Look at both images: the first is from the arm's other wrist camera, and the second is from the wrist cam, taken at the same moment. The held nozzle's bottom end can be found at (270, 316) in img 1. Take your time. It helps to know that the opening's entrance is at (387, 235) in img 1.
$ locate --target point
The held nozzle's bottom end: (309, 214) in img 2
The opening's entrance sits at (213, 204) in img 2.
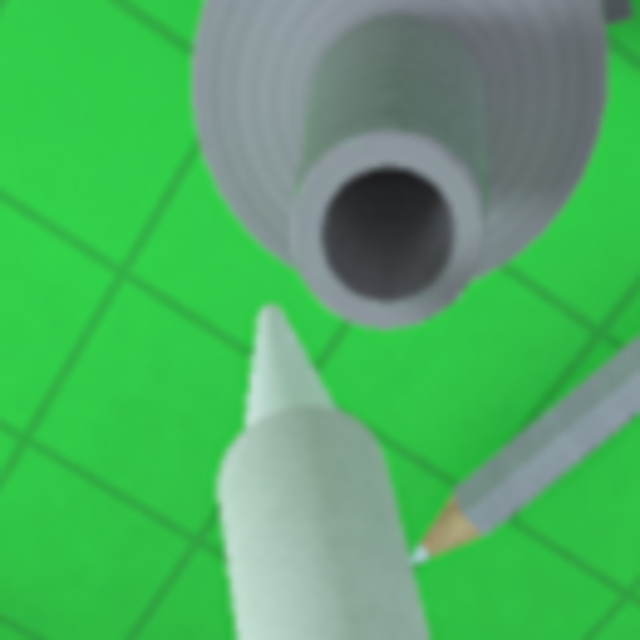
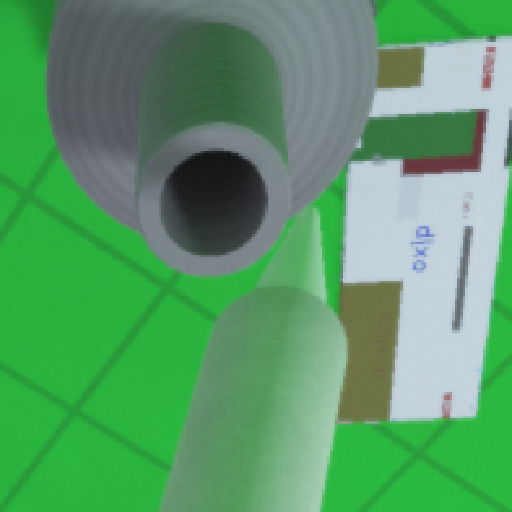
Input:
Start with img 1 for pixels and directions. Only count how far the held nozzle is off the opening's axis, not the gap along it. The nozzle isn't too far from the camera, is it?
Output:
Yes, it is.

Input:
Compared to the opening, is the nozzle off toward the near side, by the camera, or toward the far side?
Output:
Toward the far side, 4.1 mm.

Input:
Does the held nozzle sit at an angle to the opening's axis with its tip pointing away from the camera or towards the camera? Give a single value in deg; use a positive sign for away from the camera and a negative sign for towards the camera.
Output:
1.0

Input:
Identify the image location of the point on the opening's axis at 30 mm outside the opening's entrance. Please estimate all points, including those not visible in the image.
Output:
(375, 405)

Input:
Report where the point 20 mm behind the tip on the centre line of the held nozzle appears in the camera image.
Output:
(293, 432)

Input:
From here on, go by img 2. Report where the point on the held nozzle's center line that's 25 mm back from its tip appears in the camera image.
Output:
(281, 335)

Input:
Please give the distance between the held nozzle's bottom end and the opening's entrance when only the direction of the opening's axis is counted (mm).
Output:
8.9

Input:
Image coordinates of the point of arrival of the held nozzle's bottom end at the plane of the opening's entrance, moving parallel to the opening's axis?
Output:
(305, 176)

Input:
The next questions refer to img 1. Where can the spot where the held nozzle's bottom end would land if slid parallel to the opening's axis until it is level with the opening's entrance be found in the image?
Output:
(277, 269)

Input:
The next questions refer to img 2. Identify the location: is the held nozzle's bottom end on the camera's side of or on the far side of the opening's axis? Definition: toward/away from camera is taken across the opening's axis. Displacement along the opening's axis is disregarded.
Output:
camera's side

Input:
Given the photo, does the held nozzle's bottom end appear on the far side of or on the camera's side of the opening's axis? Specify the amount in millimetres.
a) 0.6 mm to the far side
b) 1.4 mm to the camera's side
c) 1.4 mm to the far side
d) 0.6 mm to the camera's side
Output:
b
